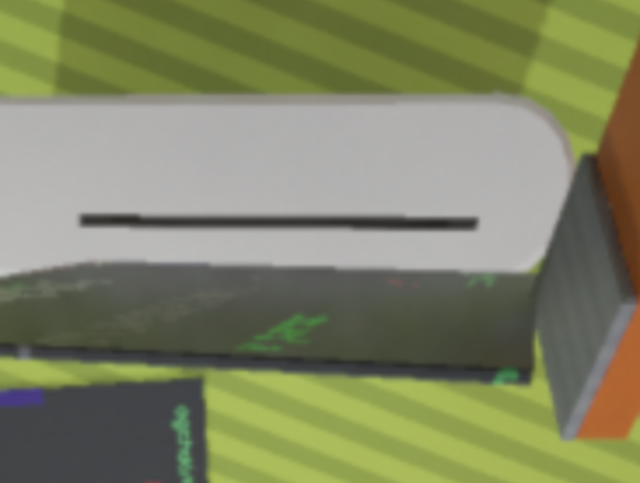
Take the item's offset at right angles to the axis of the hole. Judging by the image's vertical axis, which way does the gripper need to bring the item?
Up

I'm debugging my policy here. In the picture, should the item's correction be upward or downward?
Upward

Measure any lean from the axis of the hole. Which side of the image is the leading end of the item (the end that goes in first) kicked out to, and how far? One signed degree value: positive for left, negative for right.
-10°

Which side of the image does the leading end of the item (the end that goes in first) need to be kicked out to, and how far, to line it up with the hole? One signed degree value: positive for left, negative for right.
10°

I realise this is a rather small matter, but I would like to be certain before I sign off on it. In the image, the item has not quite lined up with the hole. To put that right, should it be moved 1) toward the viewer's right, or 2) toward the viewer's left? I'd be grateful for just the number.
2

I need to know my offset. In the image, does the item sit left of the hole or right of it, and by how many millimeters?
Right of it, 4 mm

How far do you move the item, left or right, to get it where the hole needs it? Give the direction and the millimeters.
4 mm left
